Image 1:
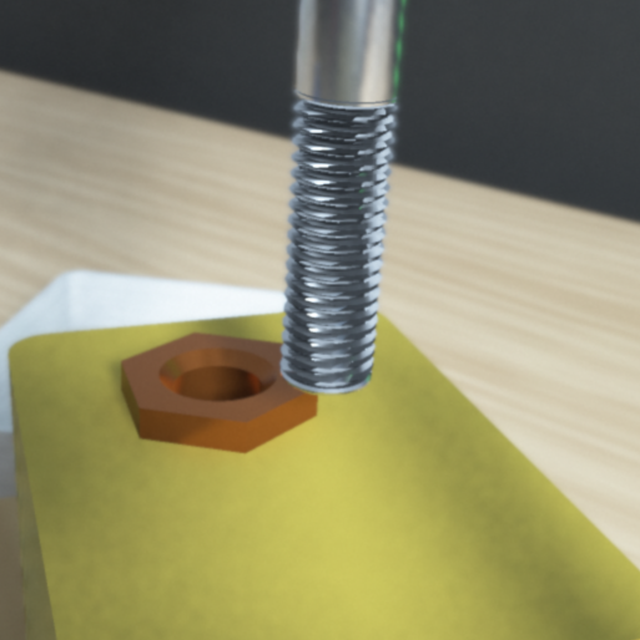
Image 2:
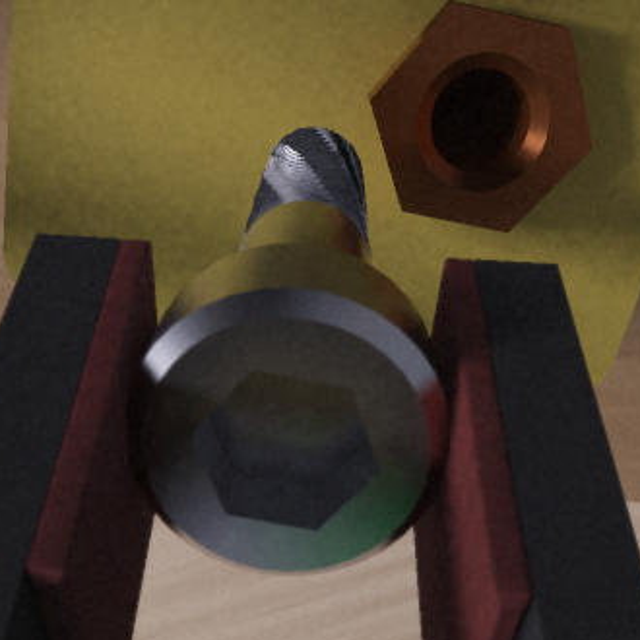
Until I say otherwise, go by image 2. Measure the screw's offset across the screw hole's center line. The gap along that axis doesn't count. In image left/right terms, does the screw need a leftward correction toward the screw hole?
No
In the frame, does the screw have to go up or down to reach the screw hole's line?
It has to go up in the frame.
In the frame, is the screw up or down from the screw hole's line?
It's down from the line in the frame.
